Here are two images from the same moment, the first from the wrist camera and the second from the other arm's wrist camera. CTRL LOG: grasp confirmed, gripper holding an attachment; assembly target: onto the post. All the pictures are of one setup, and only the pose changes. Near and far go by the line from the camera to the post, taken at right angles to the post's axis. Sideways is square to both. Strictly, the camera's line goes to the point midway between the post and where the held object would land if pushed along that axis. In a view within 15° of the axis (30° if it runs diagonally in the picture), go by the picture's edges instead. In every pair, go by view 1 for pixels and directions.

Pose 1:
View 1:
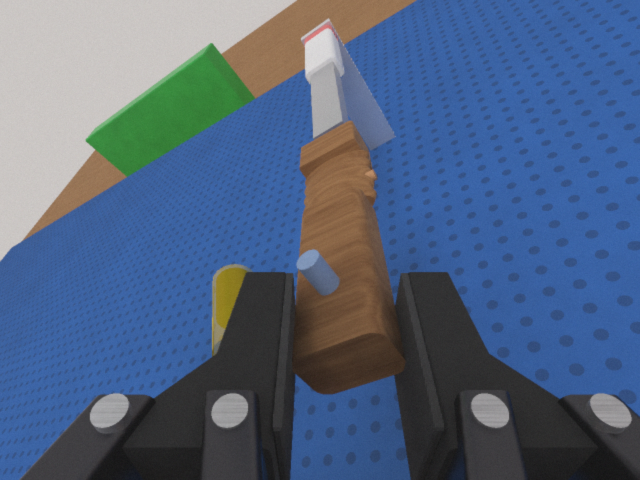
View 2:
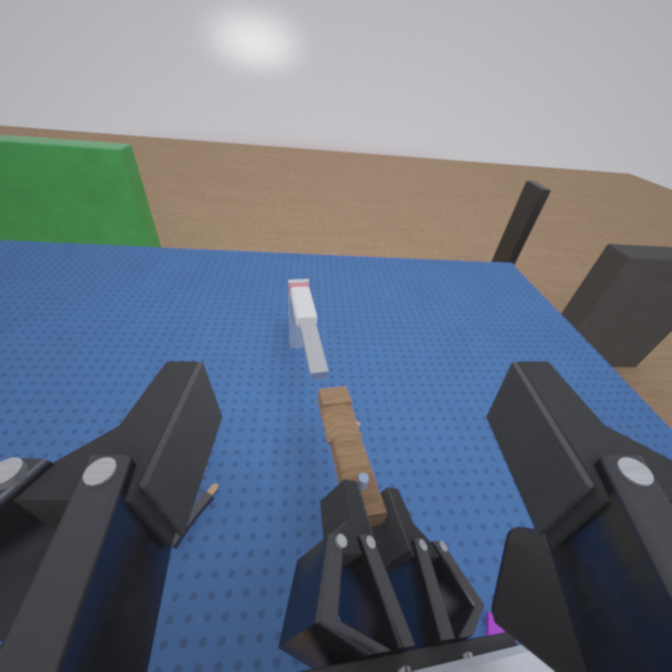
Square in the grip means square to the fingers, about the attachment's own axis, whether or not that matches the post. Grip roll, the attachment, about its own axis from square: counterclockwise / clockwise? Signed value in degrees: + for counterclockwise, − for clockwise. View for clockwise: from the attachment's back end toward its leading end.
31
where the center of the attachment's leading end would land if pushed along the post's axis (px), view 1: (331, 116)

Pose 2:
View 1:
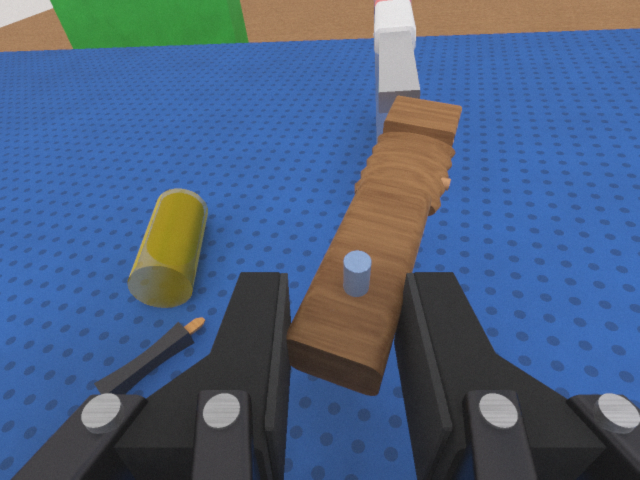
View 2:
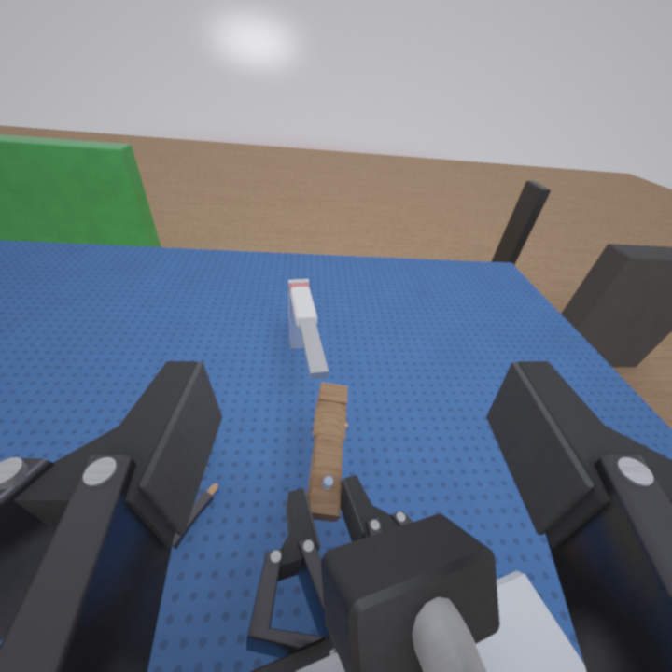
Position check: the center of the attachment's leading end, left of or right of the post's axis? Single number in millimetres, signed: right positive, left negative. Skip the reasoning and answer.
7.4
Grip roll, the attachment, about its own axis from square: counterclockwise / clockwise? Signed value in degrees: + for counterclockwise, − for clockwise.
2
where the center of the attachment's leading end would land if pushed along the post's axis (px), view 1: (422, 99)

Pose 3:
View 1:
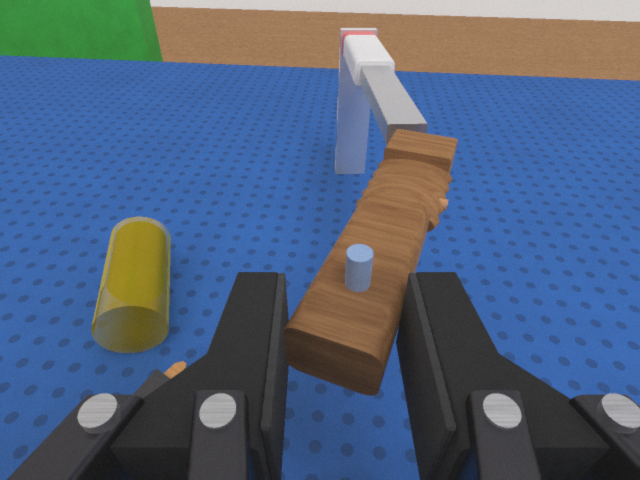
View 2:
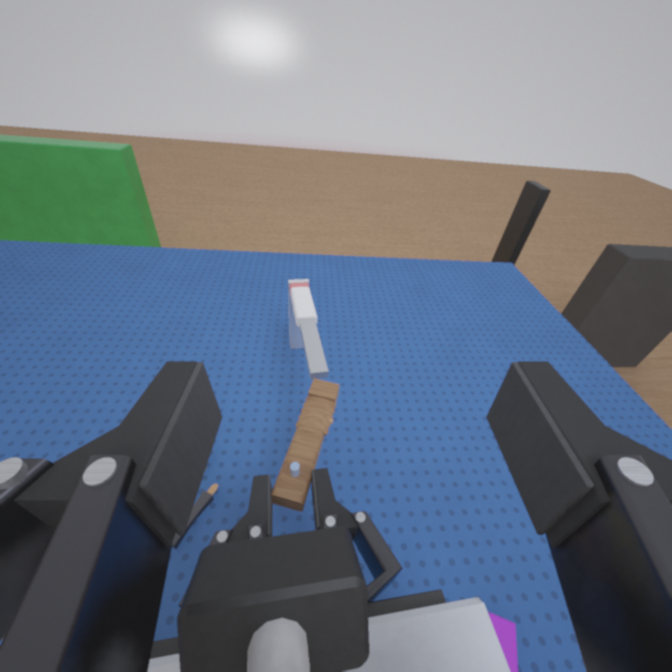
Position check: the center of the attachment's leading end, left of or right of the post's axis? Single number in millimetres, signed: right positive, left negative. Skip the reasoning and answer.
1.9
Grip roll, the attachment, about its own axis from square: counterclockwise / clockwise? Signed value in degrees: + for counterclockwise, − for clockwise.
0
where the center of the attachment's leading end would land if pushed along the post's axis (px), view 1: (415, 138)

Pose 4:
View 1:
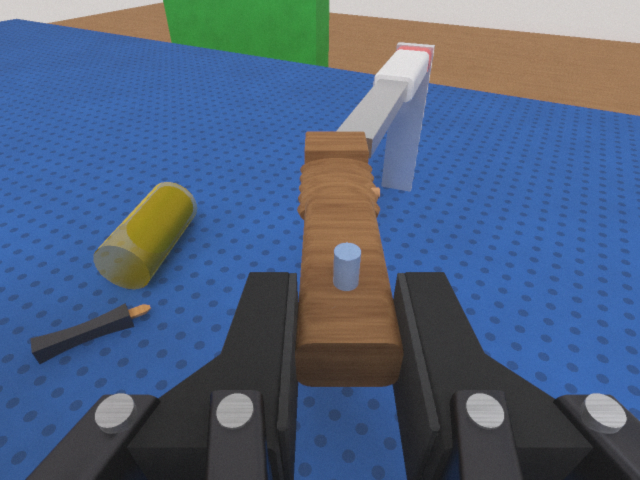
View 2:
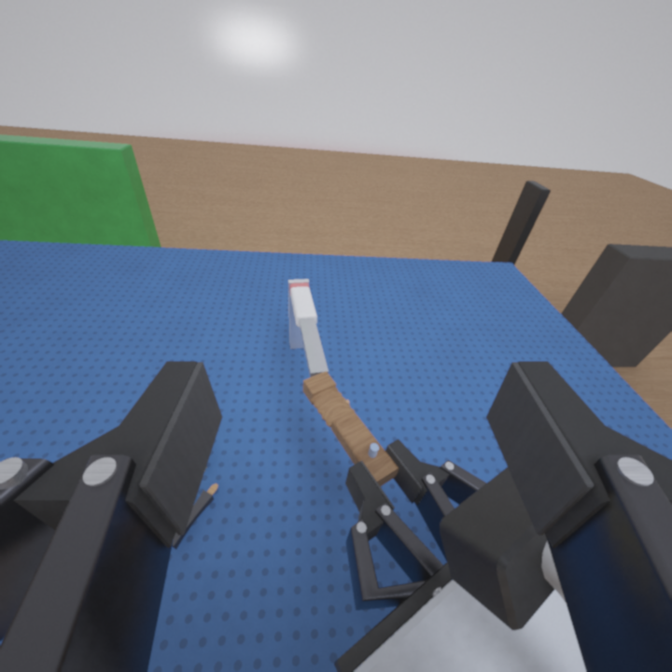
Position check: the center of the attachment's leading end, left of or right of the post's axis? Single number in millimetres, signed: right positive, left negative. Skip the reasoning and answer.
-4.5
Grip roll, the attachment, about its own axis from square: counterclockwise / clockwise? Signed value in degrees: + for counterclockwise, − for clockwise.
0
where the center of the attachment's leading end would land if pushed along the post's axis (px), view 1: (339, 143)

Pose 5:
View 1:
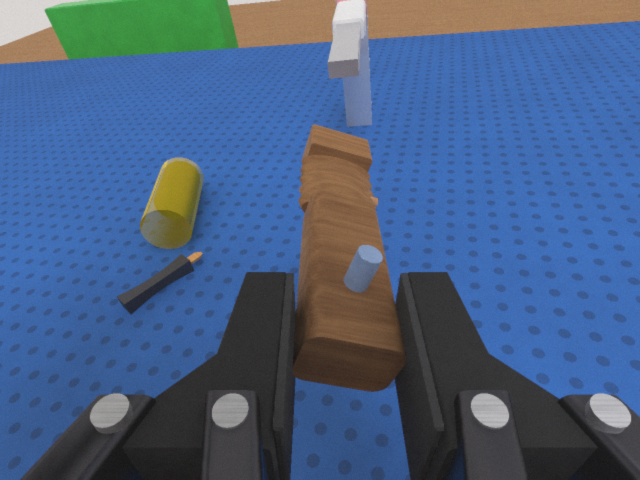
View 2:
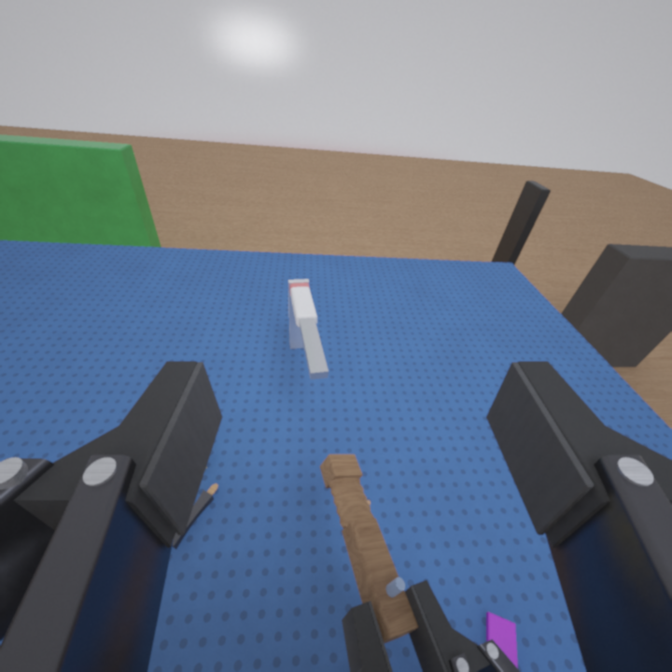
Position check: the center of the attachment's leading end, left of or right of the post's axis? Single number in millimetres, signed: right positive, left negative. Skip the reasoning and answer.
0.8
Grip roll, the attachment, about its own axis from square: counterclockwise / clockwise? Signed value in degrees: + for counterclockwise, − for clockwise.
-17
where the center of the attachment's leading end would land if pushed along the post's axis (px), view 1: (343, 79)

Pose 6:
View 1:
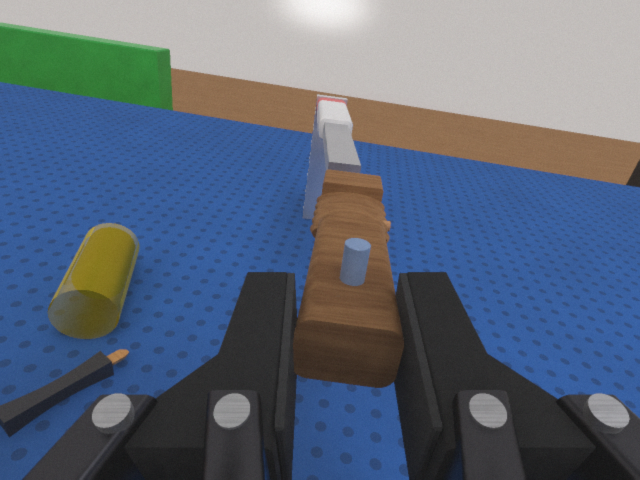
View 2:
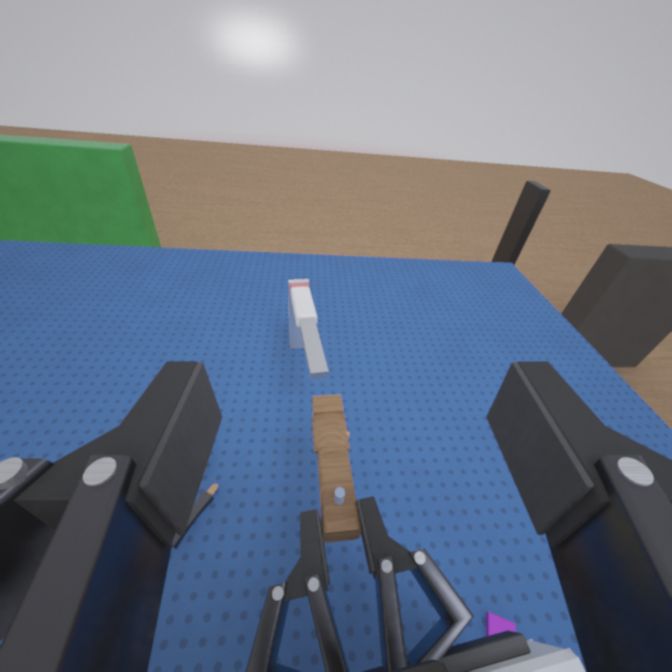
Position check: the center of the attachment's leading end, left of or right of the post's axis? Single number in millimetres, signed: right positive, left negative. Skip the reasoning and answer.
1.2
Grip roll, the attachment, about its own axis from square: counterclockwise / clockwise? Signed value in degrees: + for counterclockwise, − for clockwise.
-6
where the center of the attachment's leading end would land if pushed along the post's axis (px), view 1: (345, 164)
